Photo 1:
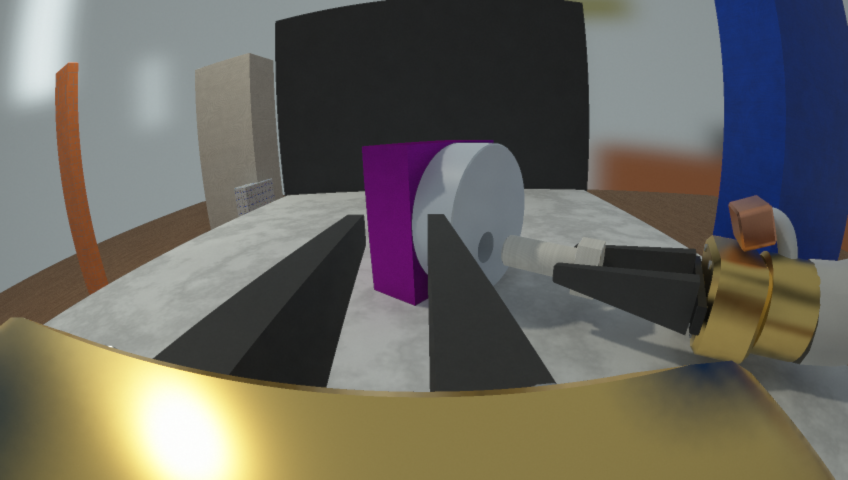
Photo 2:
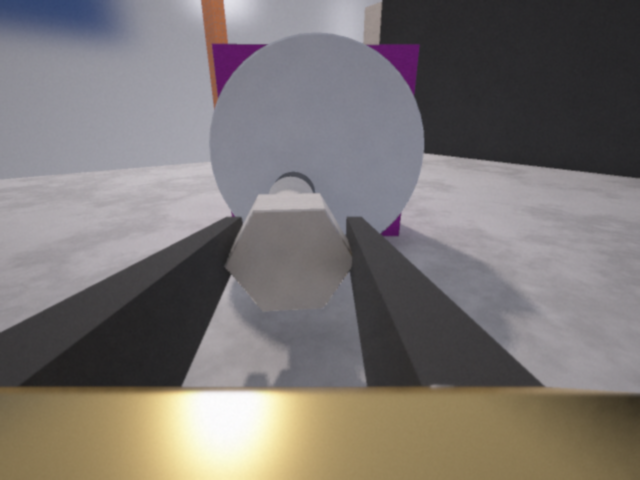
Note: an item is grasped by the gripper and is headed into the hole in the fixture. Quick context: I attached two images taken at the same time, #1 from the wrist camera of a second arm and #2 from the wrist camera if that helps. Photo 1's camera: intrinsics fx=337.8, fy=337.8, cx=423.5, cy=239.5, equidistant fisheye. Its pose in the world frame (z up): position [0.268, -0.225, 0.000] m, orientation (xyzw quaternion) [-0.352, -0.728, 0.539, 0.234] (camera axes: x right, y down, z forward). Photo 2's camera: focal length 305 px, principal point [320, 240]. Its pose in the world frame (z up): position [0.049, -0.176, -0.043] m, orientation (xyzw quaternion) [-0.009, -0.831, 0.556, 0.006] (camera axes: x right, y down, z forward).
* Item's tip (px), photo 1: [506, 249]
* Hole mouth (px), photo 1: [486, 247]
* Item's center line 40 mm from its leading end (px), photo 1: [559, 261]
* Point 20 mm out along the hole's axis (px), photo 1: [509, 252]
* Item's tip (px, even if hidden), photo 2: [291, 198]
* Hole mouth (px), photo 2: [293, 193]
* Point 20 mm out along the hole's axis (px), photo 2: [291, 202]
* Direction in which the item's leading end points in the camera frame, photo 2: [-0.09, -0.41, 0.91]
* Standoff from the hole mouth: 17.2 mm
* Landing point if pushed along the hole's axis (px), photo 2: [293, 190]
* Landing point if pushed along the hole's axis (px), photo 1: [485, 245]

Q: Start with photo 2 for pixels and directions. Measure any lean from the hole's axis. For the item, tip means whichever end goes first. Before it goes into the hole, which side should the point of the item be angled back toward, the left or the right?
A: It should be angled back toward the right.

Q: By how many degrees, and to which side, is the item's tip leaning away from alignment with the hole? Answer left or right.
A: 4 degrees, left

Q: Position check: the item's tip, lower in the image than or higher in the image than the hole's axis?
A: Higher

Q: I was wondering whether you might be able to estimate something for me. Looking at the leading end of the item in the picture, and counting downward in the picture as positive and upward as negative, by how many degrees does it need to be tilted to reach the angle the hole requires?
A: +2°

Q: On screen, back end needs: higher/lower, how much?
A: Higher, 2°

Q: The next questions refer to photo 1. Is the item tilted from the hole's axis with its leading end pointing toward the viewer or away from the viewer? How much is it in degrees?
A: Toward, 4 deg

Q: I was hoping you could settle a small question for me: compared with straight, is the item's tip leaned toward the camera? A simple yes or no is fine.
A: Yes
